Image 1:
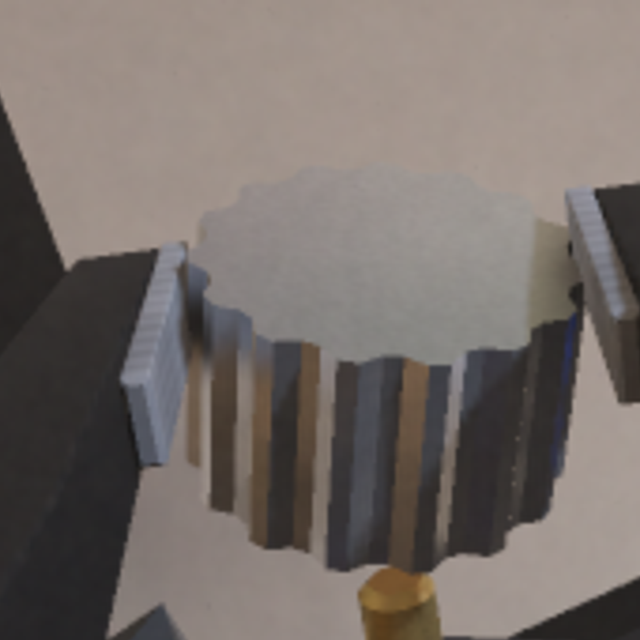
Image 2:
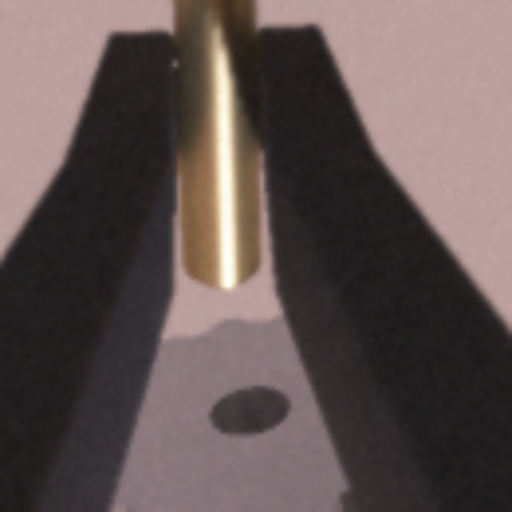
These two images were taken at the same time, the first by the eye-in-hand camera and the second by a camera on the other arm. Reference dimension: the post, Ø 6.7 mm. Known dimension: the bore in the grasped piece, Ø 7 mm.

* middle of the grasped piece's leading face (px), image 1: [374, 449]
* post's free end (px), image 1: [394, 579]
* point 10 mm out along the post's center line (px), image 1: [378, 476]
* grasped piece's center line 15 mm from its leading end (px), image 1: [385, 295]
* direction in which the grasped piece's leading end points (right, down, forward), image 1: [-0.06, 0.88, 0.47]
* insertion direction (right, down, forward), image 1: [0.14, 0.94, 0.31]
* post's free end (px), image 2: [222, 269]
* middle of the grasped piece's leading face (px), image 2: [250, 410]
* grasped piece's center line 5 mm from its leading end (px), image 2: [259, 468]
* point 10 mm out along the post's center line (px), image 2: [224, 370]
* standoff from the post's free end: 13.6 mm
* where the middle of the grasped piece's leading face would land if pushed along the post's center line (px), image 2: [247, 273]
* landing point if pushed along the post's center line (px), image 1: [397, 592]
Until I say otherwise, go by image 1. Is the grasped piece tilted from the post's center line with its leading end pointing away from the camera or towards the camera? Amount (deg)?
away, 11 degrees
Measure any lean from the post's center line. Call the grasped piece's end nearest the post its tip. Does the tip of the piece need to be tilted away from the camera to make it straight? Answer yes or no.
no
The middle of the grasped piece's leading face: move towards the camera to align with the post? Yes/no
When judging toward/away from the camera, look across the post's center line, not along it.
no
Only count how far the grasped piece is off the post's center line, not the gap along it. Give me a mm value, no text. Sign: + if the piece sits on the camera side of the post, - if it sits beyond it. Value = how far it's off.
2.1
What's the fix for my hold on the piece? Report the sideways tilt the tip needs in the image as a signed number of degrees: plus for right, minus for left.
11°
